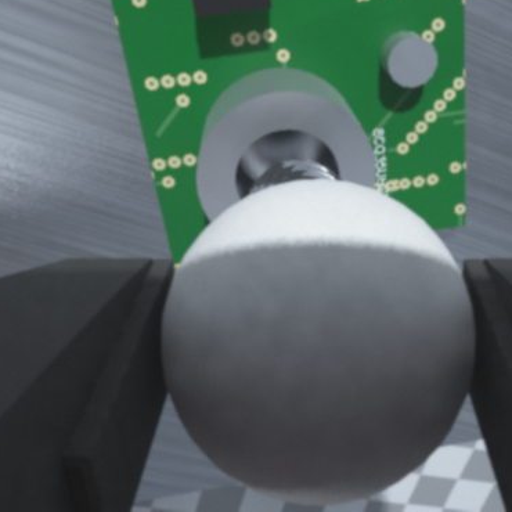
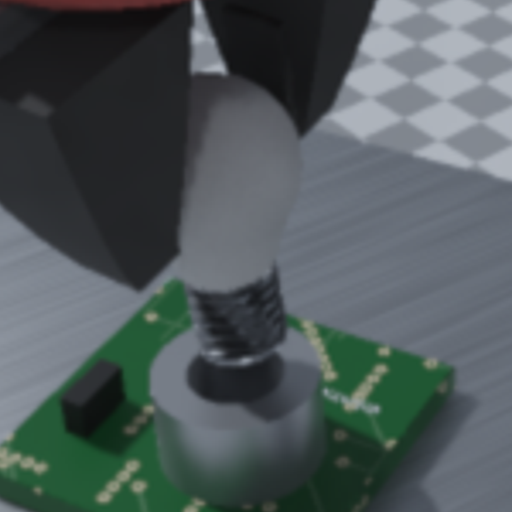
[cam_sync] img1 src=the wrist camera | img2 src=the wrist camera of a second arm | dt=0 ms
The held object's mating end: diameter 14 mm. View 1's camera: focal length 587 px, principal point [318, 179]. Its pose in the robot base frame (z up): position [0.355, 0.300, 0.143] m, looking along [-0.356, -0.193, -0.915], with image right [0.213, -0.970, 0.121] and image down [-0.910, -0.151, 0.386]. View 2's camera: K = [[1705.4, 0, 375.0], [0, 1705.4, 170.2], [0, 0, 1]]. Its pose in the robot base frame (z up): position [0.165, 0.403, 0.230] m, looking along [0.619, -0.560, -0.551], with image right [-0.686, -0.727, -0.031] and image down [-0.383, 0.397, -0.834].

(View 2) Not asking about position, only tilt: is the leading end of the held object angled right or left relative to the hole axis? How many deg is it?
Right, 5 deg
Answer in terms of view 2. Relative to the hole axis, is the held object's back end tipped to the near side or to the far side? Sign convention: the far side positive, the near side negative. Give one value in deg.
2
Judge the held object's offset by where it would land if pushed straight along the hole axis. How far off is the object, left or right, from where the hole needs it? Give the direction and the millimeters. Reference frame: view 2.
2 mm right
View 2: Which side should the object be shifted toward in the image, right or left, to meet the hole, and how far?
Left, 2 mm
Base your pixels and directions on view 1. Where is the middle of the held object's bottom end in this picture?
[297, 207]
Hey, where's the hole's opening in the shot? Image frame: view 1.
[287, 179]
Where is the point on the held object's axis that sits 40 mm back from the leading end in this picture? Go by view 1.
[331, 411]
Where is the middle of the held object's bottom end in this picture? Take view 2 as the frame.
[243, 338]
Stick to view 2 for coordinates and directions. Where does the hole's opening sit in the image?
[235, 371]
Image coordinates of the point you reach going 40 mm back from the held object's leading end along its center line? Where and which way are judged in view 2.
[196, 103]
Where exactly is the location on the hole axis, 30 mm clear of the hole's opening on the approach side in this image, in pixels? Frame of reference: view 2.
[218, 205]
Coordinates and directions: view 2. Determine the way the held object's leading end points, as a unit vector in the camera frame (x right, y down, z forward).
[0.12, 0.84, 0.53]
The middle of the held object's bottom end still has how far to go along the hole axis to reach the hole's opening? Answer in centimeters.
0.6 cm
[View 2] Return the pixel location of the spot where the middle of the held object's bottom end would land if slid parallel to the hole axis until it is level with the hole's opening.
[246, 371]
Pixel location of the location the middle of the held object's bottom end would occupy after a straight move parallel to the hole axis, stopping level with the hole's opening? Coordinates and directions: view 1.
[293, 188]
